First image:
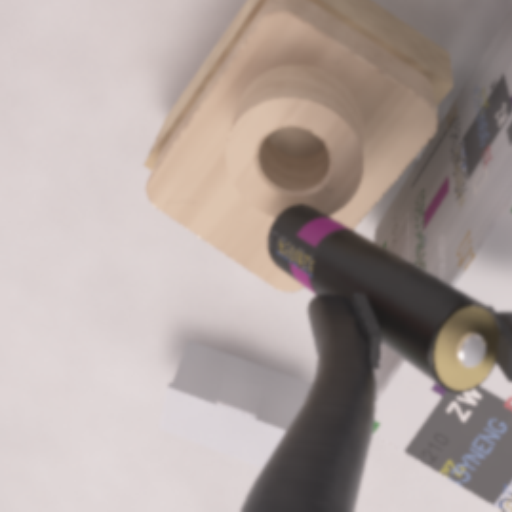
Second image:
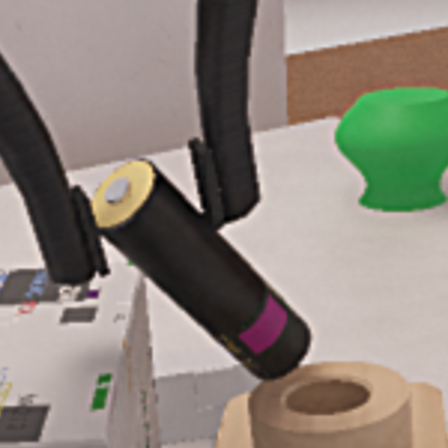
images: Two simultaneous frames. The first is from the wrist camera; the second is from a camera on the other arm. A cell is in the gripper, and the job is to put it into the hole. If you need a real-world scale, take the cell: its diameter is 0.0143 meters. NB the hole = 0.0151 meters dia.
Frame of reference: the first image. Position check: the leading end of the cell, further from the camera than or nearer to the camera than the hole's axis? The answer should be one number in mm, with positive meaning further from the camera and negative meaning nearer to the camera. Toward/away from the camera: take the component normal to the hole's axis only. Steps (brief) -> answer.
The first image: tip at (295, 237), hole at (293, 161)
The second image: tip at (279, 349), hole at (327, 394)
Let g be the gap along the axis, d the offset away from the first image's camera, and s the offset to the right in the first image
s ≈ 2.6 mm
In the first image it looks 15.2 mm out along the axis: 0.49 g + 0.87 d - 0.01 s = 15.2
In the second image it looks 9.5 mm out along the axis: 0.9 g + 0.4 d - 0.16 s = 9.5
Solving: g = 4.3 mm, d = 15.1 mm
Answer: 15.1

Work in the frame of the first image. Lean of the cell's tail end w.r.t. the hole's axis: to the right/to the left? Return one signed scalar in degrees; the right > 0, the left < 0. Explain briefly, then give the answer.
Tip at (295, 237)
50 mm back along its center line: (468, 348)
If it were straight, that would be at (272, 425)
The difference has a component of 188.9 px to the right
At about 6.79 px/mm, that's 188.9 / 6.79 = 27.8 mm
Its tail end leans asin(27.8 / 50) = 34° that way, so its tip points to the left
Answer: 34

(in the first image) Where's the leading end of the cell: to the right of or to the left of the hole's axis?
right

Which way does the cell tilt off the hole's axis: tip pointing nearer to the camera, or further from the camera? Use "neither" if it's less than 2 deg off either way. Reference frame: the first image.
further
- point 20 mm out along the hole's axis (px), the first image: (285, 213)
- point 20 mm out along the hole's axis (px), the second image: (316, 290)
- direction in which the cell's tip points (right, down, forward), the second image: [0.61, 0.47, 0.63]
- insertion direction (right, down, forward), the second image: [0.18, 0.90, 0.41]
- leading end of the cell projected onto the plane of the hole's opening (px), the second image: (281, 368)
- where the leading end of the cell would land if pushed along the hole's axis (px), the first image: (297, 226)

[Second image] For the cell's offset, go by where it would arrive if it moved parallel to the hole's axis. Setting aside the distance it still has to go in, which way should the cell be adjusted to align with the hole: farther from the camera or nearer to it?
Nearer

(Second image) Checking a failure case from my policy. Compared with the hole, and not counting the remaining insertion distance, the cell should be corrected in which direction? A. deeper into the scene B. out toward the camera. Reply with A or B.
B

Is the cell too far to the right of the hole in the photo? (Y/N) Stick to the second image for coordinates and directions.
N

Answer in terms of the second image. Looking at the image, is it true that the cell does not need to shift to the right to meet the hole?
No
